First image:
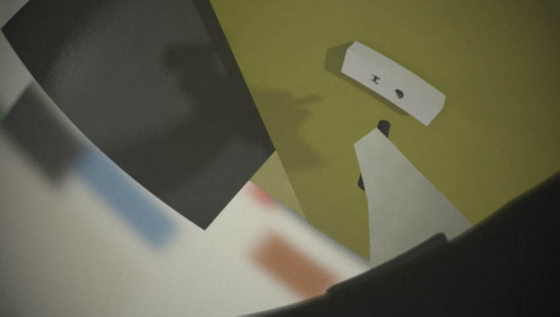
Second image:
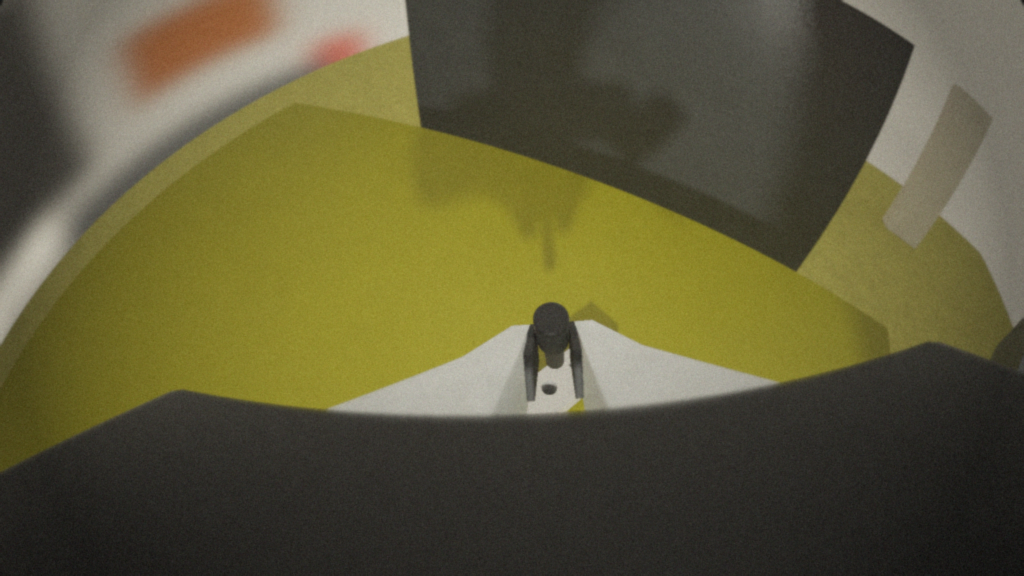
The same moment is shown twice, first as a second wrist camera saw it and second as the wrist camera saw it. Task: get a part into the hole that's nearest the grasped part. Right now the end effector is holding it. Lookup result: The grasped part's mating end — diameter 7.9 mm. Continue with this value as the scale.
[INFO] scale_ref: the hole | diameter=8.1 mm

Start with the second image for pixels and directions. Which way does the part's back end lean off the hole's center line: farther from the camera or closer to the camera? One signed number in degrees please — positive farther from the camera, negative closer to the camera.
-12
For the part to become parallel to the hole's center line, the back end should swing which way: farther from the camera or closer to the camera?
farther
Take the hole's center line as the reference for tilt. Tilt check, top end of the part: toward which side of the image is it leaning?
Left
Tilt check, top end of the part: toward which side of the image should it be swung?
Right
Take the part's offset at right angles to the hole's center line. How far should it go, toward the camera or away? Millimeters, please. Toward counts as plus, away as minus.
-2 mm
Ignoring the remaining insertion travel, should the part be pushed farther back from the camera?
Yes.
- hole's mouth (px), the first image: (398, 94)
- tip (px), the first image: (384, 123)
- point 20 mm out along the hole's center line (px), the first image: (389, 111)
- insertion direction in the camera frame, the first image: [0.62, -0.71, 0.33]
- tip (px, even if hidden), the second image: (555, 360)
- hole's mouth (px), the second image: (549, 387)
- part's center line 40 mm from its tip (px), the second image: (551, 323)
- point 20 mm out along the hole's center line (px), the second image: (553, 370)
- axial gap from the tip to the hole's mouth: 32 mm
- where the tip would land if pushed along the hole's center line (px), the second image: (548, 390)
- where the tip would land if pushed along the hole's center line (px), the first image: (400, 94)
